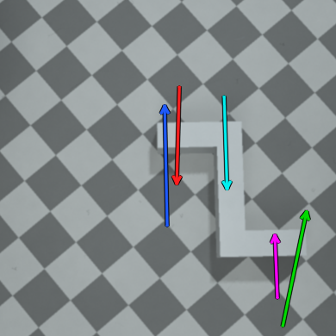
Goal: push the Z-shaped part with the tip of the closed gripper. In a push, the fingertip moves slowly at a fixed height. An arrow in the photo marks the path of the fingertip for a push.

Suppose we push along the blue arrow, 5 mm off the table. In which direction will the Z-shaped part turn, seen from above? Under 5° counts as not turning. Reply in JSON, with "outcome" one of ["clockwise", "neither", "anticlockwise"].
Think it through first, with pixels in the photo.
The push goes from [167, 225] to [164, 106].
In the photo, it goes mostly up.
The center of mass is at [228, 190].
The push's line passes left of the center of mass.
Pushing up, left of the center of mass, turns it clockwise.
Answer: {"outcome": "clockwise"}
